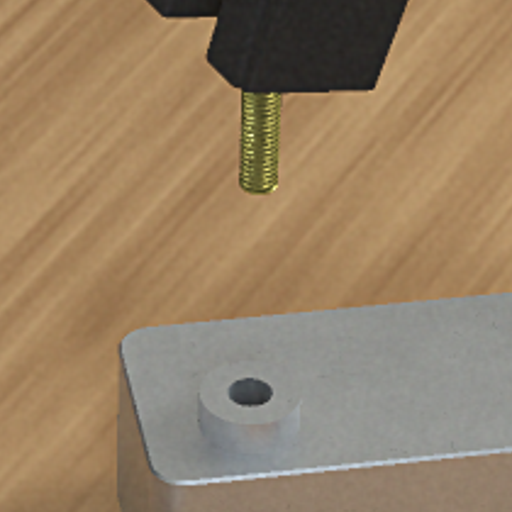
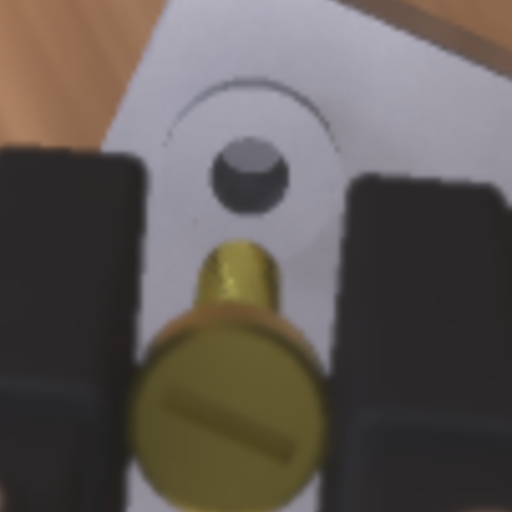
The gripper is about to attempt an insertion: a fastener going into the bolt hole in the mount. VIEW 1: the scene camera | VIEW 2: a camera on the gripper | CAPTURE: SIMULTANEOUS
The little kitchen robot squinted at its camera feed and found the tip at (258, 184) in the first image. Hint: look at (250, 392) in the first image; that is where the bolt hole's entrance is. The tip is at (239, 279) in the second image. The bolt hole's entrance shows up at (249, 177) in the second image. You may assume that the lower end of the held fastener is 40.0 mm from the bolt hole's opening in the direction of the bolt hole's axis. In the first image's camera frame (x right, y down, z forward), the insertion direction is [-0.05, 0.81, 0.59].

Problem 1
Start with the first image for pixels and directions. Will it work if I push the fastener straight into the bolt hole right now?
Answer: Yes. It's lined up and straight, so push it straight in.
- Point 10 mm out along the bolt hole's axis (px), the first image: (251, 341)
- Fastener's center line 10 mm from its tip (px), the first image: (260, 130)
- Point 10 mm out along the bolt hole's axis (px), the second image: (248, 198)
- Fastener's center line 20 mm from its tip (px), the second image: (234, 352)
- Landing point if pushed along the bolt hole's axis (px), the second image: (247, 177)
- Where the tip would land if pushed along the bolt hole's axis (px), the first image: (251, 392)
